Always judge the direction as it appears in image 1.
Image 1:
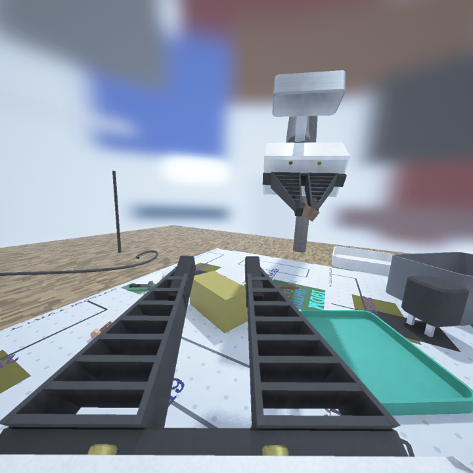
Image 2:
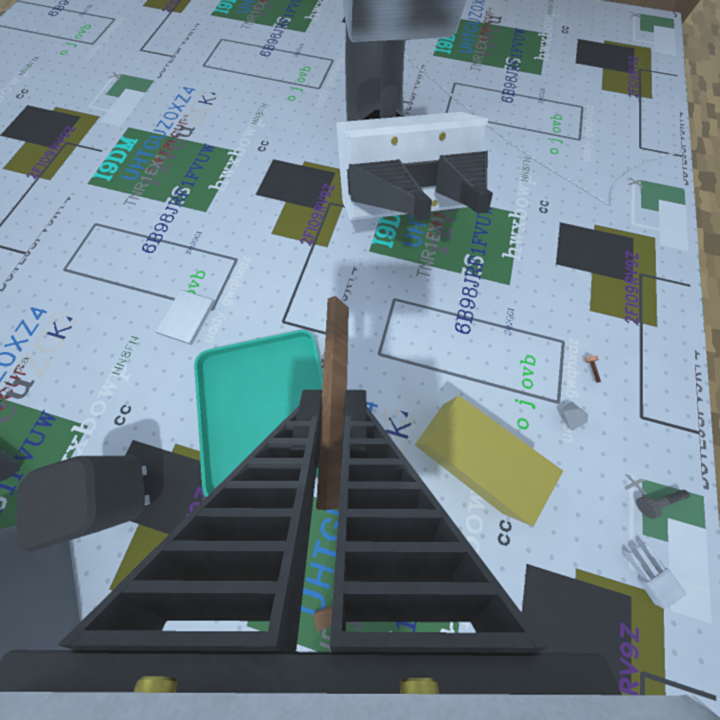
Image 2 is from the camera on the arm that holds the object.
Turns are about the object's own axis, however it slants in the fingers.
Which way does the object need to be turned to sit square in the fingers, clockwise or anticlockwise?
anticlockwise
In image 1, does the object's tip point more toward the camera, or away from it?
toward
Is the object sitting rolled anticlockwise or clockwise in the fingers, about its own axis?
clockwise
